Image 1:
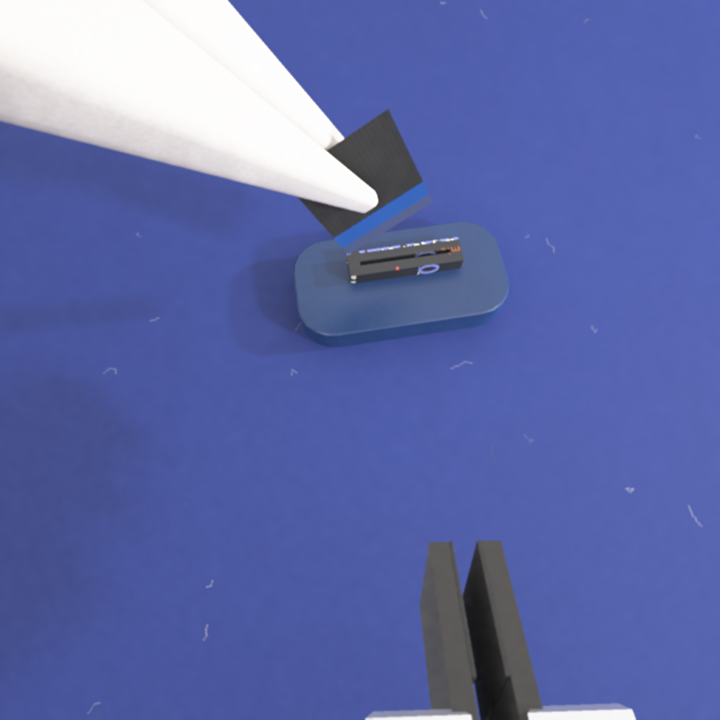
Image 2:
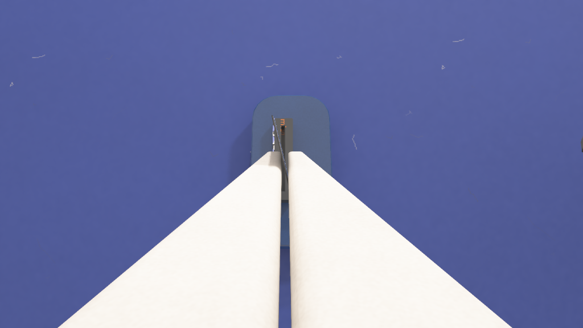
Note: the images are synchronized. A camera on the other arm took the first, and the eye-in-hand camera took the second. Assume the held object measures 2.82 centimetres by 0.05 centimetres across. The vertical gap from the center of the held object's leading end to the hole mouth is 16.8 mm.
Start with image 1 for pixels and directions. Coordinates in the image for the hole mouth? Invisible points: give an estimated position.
[405, 256]

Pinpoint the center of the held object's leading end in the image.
[389, 228]

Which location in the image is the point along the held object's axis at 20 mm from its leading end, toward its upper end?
[363, 189]

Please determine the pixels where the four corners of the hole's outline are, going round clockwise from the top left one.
[359, 261], [449, 248], [450, 251], [360, 264]

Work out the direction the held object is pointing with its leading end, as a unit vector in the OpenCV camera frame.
[0.38, 0.28, 0.88]

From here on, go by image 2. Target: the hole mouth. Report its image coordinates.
[282, 157]

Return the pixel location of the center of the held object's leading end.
[283, 157]

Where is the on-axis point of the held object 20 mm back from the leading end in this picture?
[283, 160]

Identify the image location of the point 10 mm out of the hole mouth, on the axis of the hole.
[282, 149]

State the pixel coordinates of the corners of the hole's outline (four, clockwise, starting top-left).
[281, 125], [284, 125], [284, 191], [281, 191]

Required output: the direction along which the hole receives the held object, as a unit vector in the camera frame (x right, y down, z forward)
[0.00, 0.32, 0.95]

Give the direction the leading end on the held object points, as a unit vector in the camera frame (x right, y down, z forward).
[-0.01, -0.06, 1.00]

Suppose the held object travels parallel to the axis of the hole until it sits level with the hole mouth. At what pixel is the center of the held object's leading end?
[283, 170]

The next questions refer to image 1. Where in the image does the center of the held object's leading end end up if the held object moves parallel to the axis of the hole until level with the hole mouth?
[387, 259]

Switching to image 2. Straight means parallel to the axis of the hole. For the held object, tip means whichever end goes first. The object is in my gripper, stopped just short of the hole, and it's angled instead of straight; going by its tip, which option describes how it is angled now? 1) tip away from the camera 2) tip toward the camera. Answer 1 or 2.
1

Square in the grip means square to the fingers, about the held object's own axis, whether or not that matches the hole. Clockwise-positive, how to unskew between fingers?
+13°

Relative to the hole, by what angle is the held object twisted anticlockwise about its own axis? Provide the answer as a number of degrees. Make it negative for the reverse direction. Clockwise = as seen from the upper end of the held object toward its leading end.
14

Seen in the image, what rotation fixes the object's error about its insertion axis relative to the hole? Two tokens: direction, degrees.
clockwise 14

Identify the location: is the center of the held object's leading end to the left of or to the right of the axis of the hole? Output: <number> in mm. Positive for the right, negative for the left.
0.2

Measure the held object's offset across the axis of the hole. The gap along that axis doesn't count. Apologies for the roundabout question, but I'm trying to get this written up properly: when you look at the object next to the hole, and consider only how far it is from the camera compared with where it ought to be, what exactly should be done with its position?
Move it farther from the camera

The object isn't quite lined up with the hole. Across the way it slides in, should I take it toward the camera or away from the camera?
away
